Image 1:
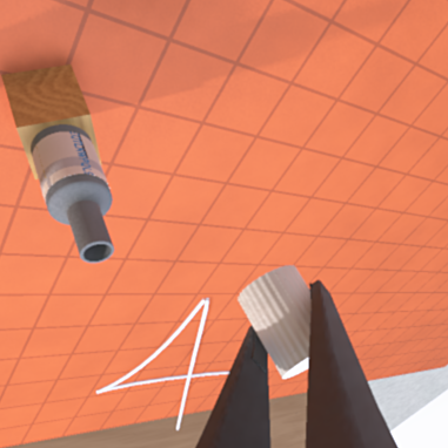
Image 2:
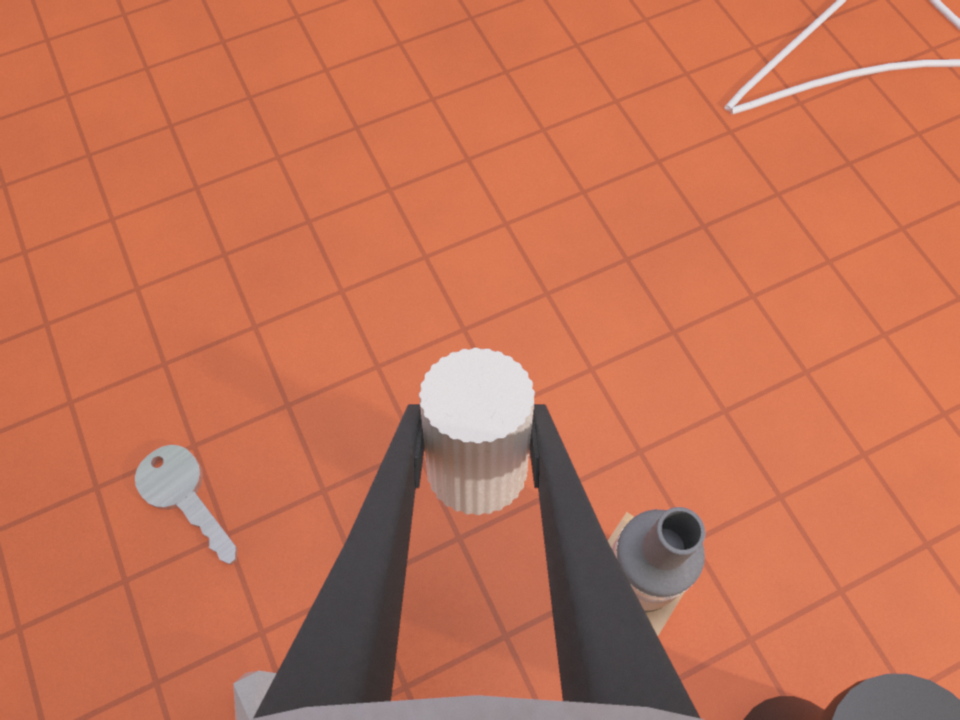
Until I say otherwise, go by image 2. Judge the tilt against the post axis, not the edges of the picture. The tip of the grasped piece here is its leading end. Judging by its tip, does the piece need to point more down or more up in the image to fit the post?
up
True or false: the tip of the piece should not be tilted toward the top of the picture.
False
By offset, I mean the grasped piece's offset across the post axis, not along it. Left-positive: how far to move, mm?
-44 mm
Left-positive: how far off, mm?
44 mm
